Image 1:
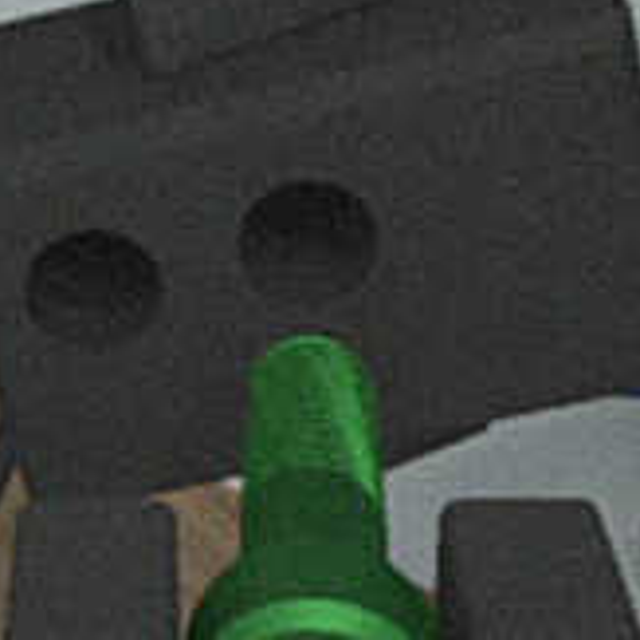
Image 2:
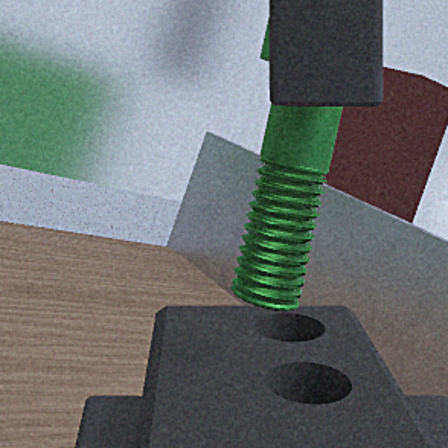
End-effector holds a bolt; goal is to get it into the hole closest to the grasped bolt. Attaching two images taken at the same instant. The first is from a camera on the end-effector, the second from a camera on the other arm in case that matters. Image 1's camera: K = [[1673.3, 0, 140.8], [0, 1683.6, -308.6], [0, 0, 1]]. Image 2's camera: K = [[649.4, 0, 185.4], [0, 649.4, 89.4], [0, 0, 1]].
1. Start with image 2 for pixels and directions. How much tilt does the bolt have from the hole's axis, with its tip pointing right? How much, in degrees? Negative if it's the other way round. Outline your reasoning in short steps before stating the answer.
Tip at (264, 298)
20 mm back along its center line: (302, 123)
If it were straight, that would be at (263, 119)
The difference has a component of 39.1 px right
At about 9.13 px/mm, that's 39.1 / 9.13 = 4.3 mm
Its back end leans asin(4.3 / 20) = 12° that way, so its tip points left
=> -12
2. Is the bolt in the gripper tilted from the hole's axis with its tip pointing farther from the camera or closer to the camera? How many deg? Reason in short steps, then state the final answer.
If it were straight, the bolt would be seen about 70° from end-on
It's seen about 74° from end-on
Its back end leans 74 - 70 = 4° farther from the camera, so its tip points closer to the camera
=> 4° closer
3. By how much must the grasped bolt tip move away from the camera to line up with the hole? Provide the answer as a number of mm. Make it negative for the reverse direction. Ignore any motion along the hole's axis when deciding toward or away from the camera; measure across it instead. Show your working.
Image 2: tip at (264, 298), hole at (308, 381)
Image 1: tip at (310, 394), hole at (307, 243)
Let g be the gap along the axis, d the offset away from image 2's camera, and s the offset to the right in image 2
s ≈ -4.8 mm
In image 2 it looks 8.2 mm out along the axis: 0.89 g + 0.45 d + 0.02 s = 8.2
In image 1 it looks -1.4 mm across the axis (right is positive): -1.0 d + 0.06 s = -1.4
Solving: g = 8.8 mm, d = 1.1 mm
=> -1.1
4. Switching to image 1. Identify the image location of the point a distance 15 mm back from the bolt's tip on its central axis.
(313, 531)
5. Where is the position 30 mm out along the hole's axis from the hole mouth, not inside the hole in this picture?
(368, 604)
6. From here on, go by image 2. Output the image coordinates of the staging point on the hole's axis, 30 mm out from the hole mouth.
(307, 108)
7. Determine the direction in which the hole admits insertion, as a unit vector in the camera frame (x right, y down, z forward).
[0.01, 1.00, 0.05]
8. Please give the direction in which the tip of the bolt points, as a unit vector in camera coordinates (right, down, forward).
[-0.21, 0.98, 0.01]
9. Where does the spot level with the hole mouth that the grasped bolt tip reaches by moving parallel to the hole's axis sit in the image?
(264, 374)
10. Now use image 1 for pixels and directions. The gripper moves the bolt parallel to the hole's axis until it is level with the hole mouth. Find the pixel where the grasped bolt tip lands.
(297, 307)
